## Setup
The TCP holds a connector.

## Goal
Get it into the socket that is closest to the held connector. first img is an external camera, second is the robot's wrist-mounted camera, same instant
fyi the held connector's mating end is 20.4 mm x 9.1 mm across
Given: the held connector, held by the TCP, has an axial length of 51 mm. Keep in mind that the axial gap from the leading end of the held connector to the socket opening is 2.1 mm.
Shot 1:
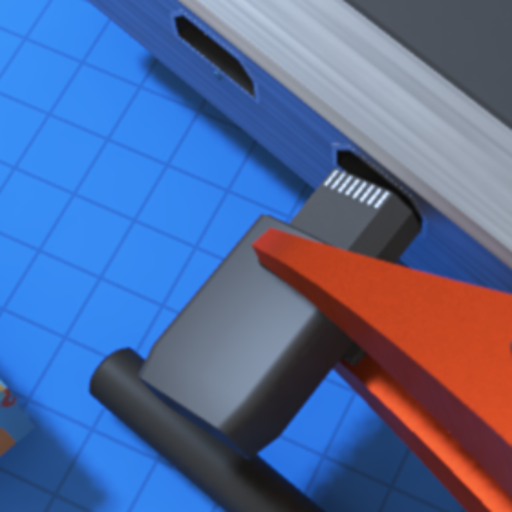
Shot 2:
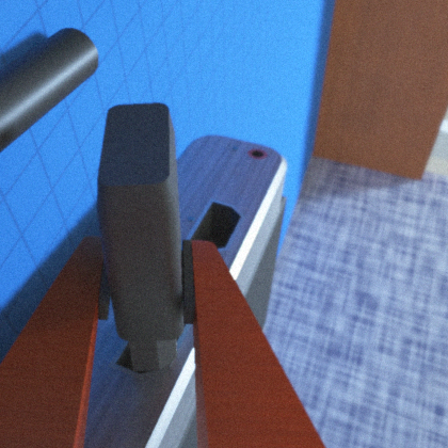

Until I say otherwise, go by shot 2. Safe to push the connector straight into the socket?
No. Swing the connector's back end 5° right and 4° away from the camera, pivoting on its tip. Roll it 23° clockwise, as seen from its back end. Then push it straight in.
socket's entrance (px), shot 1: (379, 186)
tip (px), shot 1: (372, 195)
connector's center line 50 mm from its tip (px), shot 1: (197, 411)
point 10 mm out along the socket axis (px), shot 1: (341, 223)
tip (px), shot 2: (155, 330)
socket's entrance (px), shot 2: (156, 336)
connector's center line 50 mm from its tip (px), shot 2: (136, 146)
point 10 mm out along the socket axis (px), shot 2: (157, 304)
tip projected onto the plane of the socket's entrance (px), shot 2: (155, 336)
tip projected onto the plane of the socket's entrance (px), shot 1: (380, 187)
